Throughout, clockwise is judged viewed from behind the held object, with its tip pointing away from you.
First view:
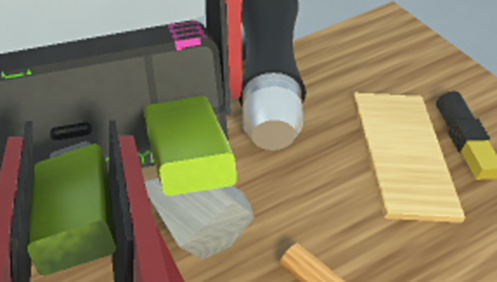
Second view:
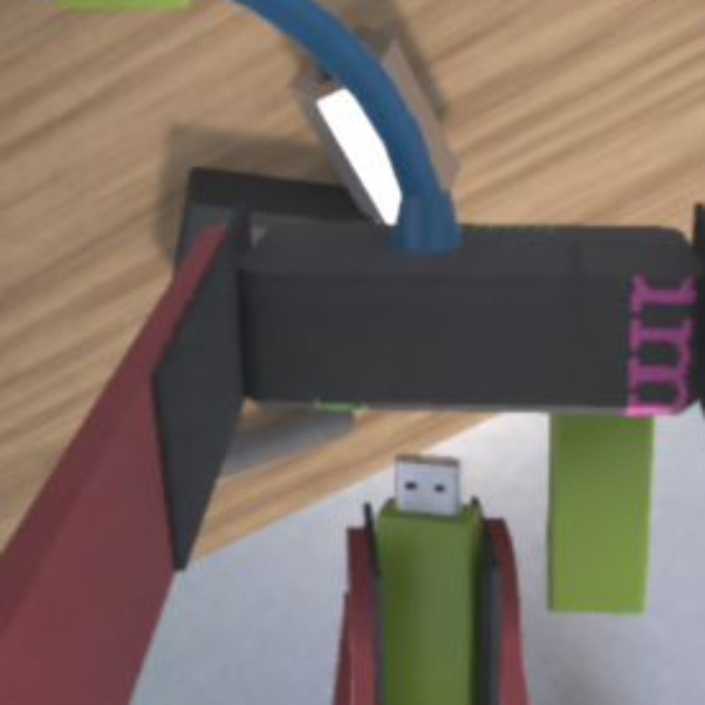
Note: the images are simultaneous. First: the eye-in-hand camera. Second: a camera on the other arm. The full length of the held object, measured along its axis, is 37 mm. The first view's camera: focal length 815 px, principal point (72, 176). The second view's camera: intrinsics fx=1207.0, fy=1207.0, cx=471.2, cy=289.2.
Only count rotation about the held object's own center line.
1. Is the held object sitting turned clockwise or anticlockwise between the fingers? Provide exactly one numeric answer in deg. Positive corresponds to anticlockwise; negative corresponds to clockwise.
+20
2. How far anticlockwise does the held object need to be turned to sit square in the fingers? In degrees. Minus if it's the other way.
-20
